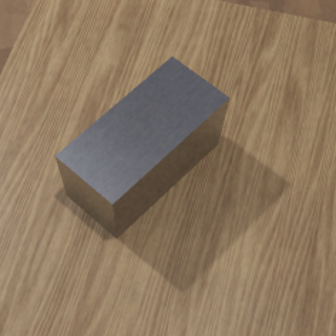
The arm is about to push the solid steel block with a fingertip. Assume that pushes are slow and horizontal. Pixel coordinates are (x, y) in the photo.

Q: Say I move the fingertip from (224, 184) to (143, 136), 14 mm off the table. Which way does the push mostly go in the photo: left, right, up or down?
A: left

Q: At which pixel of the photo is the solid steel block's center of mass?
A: (143, 149)

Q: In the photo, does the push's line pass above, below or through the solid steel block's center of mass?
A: Above it

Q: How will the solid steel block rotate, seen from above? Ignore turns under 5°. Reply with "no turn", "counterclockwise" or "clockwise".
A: counterclockwise
